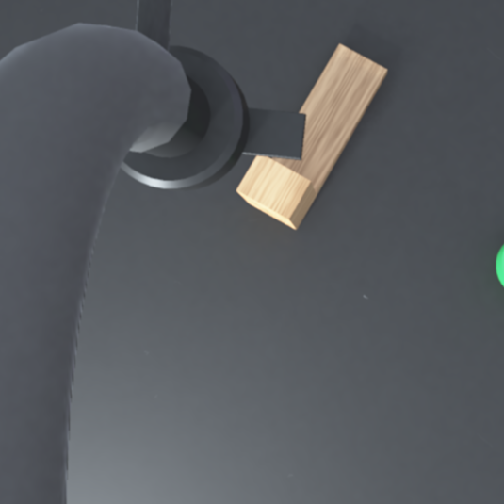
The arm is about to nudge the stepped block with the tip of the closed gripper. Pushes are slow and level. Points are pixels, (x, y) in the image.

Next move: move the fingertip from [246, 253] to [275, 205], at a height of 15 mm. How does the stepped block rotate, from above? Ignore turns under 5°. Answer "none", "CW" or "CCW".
none
